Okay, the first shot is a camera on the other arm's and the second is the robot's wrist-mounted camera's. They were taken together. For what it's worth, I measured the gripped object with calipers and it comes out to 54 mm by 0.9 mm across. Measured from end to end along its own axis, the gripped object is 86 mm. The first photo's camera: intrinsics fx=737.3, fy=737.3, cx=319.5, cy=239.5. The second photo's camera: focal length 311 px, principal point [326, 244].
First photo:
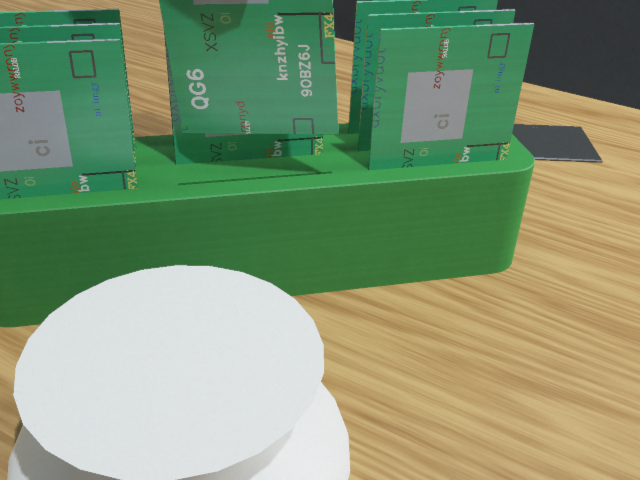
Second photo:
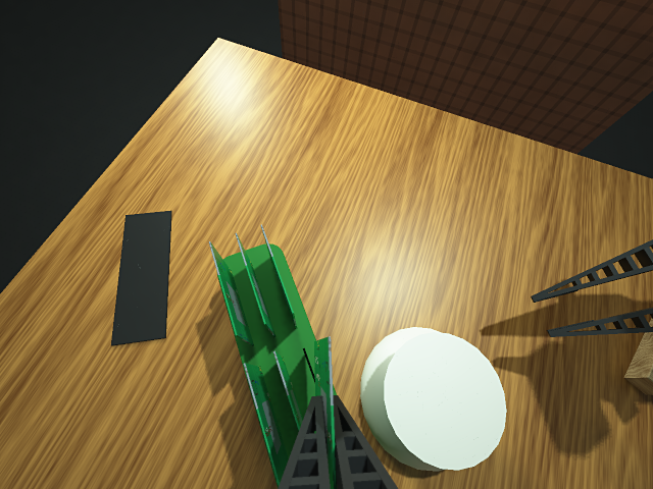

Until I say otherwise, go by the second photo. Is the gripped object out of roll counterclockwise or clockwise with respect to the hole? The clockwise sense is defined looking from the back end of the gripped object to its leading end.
Clockwise
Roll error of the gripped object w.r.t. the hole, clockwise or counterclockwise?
Clockwise
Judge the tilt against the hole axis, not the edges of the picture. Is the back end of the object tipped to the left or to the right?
right
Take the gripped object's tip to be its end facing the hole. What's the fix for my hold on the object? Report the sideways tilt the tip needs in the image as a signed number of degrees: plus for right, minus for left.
2°
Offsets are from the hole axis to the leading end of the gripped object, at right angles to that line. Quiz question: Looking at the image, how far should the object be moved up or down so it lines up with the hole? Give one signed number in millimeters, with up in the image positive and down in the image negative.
-0.7 mm
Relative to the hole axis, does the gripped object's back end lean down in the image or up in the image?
Down
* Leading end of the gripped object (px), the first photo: [259, 133]
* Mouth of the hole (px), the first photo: [256, 178]
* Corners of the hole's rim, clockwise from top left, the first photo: [180, 183], [328, 171], [329, 173], [181, 185]
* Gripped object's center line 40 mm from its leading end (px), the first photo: [246, 17]
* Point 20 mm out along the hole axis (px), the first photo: [256, 126]
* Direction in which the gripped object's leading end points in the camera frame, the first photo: [0.05, 0.81, 0.58]
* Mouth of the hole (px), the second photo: [319, 391]
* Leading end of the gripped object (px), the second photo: [316, 391]
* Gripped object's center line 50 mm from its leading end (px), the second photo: [323, 407]
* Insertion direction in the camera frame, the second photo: [-0.06, 0.40, 0.92]
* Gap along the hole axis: 16.4 mm
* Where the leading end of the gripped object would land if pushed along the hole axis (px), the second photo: [315, 390]
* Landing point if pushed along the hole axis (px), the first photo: [260, 175]
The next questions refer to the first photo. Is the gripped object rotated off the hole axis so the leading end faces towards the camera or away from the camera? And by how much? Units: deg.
Away, 1°
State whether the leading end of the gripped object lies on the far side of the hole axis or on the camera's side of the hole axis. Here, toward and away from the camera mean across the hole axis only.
Far side
